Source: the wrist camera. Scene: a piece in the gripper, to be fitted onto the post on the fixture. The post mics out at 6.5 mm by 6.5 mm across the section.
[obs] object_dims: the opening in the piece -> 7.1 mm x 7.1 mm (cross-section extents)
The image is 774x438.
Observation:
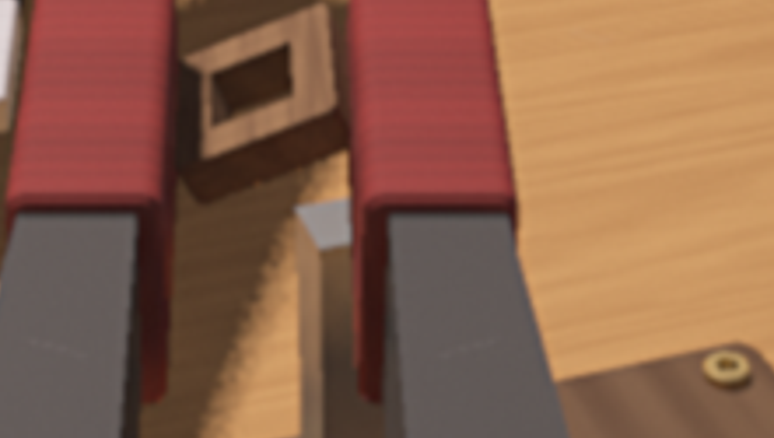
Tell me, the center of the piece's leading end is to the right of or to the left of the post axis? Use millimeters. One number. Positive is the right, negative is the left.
-5.4
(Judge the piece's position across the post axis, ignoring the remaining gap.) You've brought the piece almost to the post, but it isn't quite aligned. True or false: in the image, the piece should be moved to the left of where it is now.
False
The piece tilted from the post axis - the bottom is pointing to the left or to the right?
Right
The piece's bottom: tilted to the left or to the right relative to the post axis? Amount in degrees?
24 degrees right
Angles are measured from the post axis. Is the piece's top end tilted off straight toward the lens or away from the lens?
Toward the lens, 8 degrees.
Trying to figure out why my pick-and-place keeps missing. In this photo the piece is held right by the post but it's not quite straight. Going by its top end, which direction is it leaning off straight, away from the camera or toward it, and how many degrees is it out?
Toward the camera, 8°
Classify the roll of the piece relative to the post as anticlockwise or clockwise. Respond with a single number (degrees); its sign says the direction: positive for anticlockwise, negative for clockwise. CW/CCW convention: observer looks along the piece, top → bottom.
-17
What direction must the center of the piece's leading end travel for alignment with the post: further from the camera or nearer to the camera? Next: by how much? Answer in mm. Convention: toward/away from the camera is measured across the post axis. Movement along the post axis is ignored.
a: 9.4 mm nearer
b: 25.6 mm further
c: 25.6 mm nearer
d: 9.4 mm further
d
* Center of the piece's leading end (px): (275, 125)
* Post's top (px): (344, 220)
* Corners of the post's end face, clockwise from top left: (295, 207), (367, 193), (393, 234), (319, 248)
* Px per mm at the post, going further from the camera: 6.6
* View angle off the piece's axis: 55 degrees
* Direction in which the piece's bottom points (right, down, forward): [0.43, 0.73, 0.53]
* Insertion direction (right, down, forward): [0.02, 0.88, 0.47]
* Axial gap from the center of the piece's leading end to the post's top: 15.3 mm
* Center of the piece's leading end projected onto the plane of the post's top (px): (279, 286)
